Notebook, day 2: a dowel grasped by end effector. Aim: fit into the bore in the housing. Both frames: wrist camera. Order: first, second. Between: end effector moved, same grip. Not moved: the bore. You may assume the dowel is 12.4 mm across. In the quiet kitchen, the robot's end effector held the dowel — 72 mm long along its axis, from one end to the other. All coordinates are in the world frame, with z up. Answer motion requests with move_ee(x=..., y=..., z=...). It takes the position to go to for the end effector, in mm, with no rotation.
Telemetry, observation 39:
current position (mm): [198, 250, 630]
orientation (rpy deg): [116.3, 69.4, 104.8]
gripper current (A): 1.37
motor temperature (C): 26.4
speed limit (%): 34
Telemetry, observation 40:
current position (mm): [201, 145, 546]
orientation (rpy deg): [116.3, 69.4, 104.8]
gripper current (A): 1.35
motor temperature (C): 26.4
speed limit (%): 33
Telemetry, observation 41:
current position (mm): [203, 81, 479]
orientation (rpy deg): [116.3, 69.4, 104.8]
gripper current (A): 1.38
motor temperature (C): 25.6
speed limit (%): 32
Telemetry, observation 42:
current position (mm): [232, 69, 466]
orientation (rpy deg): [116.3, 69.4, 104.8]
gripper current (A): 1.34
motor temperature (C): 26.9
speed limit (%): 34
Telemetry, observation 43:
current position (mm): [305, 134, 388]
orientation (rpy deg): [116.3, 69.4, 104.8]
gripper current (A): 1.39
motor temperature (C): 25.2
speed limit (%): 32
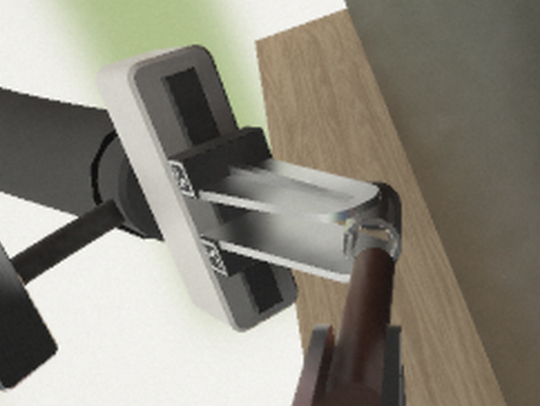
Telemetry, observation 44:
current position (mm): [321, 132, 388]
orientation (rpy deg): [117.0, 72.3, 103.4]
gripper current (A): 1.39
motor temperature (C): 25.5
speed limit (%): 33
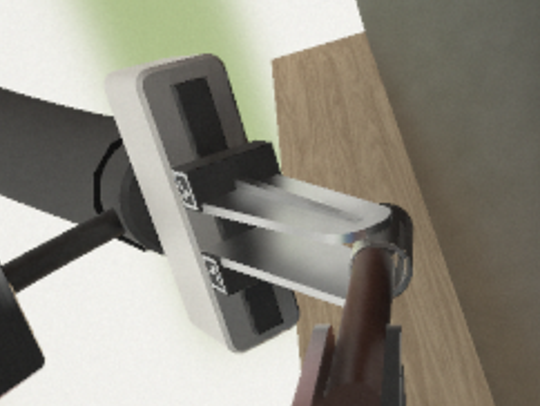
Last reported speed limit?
33%

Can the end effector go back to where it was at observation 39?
move_ee(x=198, y=250, z=630)

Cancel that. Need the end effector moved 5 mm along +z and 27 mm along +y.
move_ee(x=321, y=159, z=393)
